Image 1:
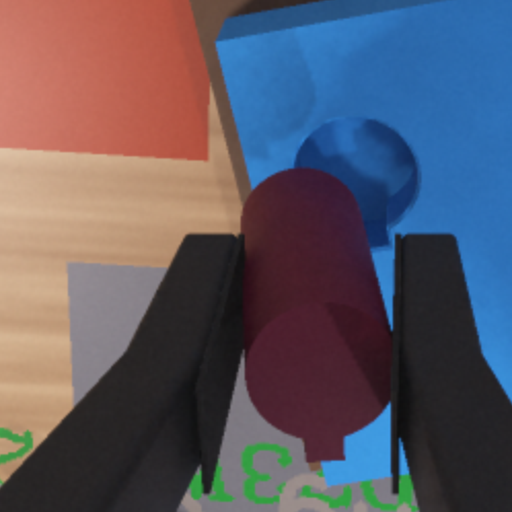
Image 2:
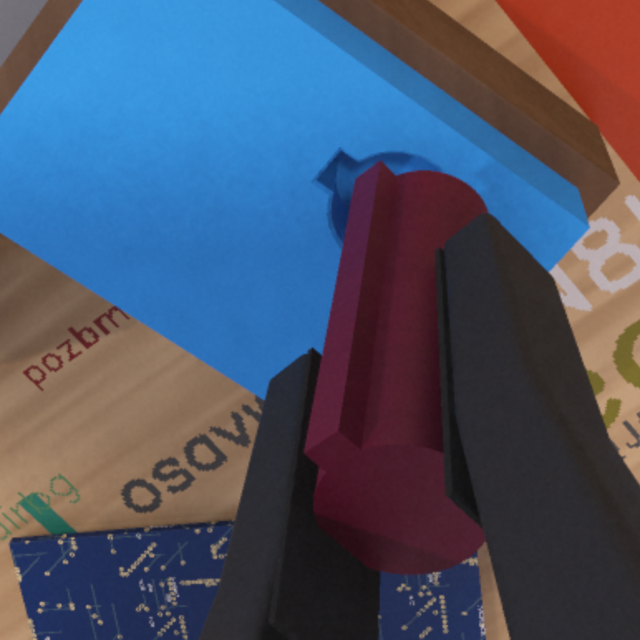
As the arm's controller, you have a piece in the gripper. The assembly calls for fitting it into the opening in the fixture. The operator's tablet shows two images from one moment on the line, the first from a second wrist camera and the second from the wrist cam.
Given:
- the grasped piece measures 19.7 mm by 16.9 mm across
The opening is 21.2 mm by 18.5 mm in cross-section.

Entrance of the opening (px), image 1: (355, 177)
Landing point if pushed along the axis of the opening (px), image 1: (308, 186)
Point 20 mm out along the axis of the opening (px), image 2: (393, 288)
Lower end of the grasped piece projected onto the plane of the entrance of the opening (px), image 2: (424, 176)
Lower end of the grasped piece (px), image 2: (426, 225)
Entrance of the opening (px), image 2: (395, 213)
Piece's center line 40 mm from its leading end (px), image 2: (406, 466)

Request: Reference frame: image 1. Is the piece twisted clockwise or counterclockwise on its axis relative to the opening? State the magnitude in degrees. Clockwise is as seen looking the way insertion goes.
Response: Clockwise, 10 degrees

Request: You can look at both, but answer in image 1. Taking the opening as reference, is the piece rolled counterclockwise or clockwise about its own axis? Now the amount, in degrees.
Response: Clockwise, 10 degrees
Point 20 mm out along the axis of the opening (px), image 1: (349, 233)

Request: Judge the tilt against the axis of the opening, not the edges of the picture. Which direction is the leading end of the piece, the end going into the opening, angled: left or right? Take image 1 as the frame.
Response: left

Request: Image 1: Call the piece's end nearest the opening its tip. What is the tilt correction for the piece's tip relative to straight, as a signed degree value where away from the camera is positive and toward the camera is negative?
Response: -4°

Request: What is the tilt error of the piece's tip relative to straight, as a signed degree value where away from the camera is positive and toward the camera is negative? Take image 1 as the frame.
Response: +4°
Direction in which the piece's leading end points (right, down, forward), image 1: [-0.13, -0.39, 0.91]
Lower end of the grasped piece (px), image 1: (301, 225)
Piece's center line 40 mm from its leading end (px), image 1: (319, 351)

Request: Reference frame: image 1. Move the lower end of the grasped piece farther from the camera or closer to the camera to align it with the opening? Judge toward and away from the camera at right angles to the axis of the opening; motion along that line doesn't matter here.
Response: Closer

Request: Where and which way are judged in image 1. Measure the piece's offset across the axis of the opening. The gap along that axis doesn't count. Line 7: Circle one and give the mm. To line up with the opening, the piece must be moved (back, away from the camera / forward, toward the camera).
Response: Forward, toward the camera, 2.5 mm
